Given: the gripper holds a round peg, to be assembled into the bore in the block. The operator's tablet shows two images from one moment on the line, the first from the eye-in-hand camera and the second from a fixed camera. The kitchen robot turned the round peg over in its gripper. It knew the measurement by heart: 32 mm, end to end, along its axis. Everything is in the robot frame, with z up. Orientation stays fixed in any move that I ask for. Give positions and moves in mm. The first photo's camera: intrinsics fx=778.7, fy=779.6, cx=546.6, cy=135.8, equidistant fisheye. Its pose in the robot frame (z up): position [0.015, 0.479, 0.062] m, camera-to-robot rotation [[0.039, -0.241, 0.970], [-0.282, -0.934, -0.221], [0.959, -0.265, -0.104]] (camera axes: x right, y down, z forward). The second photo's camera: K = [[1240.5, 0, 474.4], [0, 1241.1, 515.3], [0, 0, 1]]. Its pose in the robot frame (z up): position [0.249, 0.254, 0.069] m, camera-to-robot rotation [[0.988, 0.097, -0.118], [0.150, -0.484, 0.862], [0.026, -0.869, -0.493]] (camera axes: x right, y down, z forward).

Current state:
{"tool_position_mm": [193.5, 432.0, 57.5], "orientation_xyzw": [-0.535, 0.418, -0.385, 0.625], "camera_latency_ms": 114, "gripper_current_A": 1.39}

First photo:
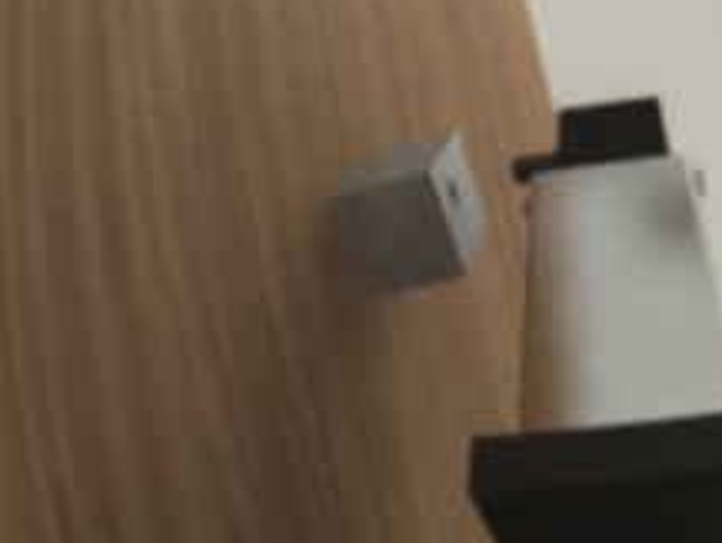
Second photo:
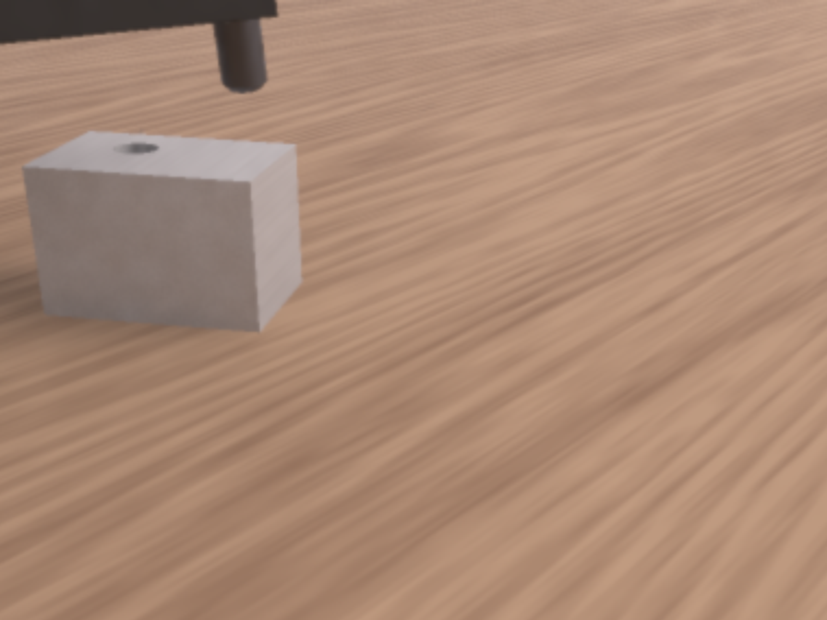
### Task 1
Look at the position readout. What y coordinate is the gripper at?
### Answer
432.0 mm

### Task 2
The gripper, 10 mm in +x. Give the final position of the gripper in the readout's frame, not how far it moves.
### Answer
[203.5, 432.0, 57.5]

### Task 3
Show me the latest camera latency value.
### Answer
114 ms
